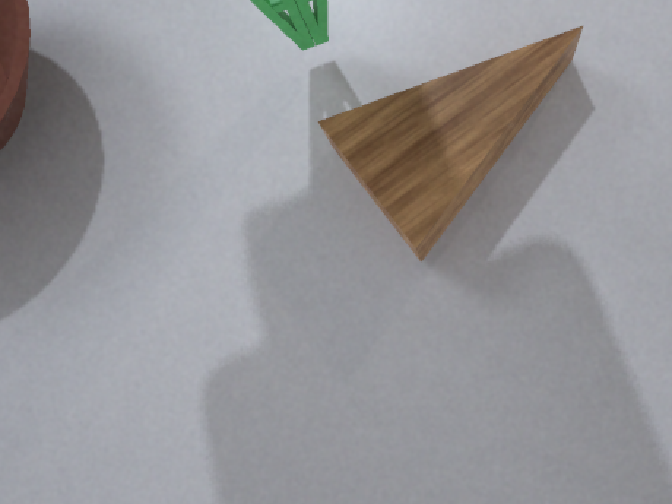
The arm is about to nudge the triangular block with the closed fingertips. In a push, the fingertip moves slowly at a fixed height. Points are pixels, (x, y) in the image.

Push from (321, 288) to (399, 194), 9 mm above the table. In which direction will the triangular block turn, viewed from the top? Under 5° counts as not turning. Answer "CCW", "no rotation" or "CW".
no rotation
